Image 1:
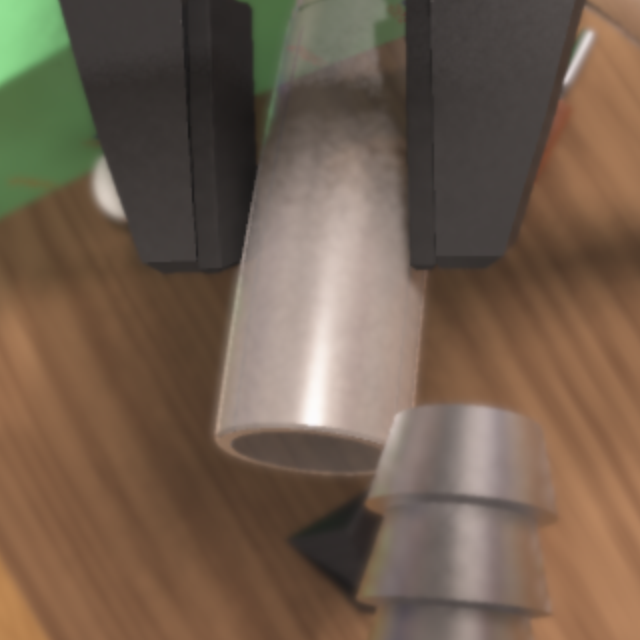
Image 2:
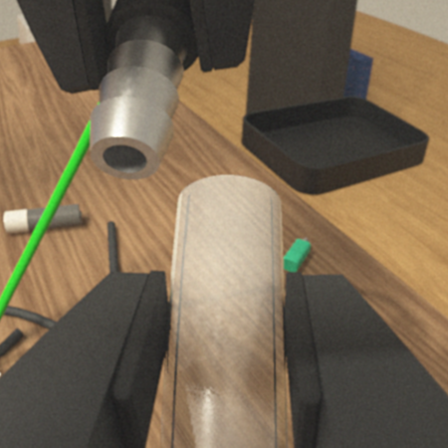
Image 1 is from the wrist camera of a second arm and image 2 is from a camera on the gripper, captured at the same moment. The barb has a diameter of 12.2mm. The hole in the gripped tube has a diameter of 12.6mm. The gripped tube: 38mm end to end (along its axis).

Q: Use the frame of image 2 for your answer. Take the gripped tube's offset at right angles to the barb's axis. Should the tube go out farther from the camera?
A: No
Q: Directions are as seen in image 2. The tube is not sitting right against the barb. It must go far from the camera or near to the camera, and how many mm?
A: Near to the camera, by 7.6 mm.
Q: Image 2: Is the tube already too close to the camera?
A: No
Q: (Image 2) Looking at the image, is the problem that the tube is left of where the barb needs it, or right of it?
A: It's right of it.
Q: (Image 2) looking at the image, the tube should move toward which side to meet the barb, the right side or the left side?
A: the left side
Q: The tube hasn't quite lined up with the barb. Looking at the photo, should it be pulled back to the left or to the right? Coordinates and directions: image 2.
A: It should be pulled back to the left.
